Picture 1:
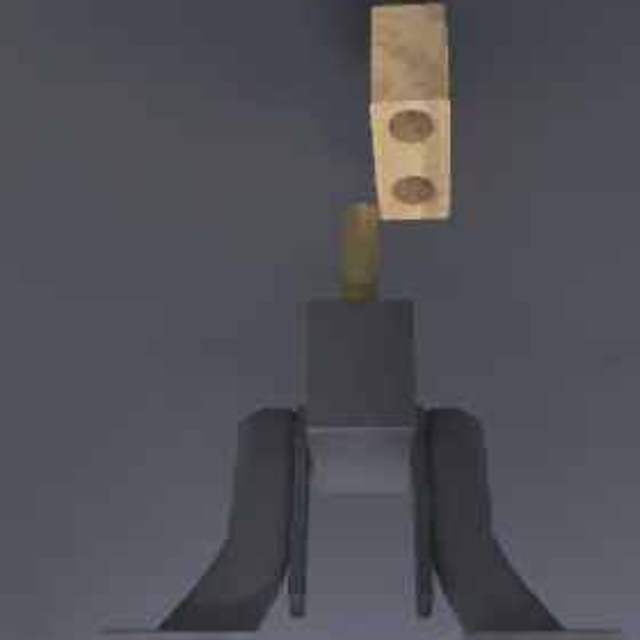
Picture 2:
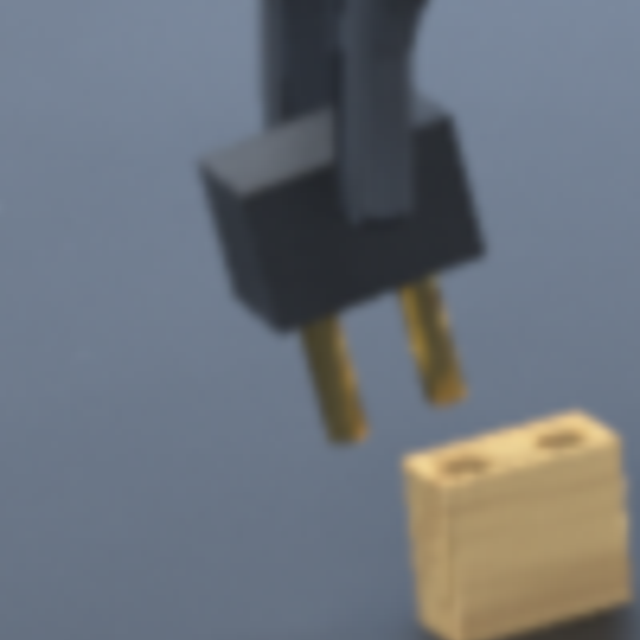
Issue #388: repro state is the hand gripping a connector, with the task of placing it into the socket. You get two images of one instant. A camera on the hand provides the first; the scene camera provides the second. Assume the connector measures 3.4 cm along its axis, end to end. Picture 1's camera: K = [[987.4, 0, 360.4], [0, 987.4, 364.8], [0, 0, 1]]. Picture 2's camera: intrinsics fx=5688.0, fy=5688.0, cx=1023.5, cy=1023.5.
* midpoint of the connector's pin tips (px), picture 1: x=359, y=235
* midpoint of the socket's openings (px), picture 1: x=412, y=164
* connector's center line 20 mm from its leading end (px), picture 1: x=360, y=363
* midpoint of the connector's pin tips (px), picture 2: x=397, y=416
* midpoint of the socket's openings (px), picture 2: x=511, y=449
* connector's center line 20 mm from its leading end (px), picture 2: x=354, y=253
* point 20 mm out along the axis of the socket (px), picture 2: x=495, y=278
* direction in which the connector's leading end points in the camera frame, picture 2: [0.17, 0.82, 0.54]
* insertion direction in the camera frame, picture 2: [0.04, 0.88, 0.47]
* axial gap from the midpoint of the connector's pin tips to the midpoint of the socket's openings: 4 mm
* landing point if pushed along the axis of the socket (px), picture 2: x=400, y=449
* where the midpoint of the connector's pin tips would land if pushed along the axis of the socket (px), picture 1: x=360, y=214
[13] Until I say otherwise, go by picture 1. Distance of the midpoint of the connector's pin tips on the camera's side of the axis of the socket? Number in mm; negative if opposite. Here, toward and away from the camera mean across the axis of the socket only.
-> -10
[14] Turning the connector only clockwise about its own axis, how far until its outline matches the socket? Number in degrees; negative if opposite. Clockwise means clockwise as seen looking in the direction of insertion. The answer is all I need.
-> -4
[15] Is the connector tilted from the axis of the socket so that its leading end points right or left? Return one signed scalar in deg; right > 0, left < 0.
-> -1
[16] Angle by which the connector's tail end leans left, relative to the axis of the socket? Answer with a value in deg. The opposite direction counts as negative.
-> -1
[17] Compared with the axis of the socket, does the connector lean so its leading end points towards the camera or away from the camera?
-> towards
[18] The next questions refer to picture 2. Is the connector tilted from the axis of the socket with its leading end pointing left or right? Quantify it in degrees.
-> 8° right
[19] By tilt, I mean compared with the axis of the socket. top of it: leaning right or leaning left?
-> left
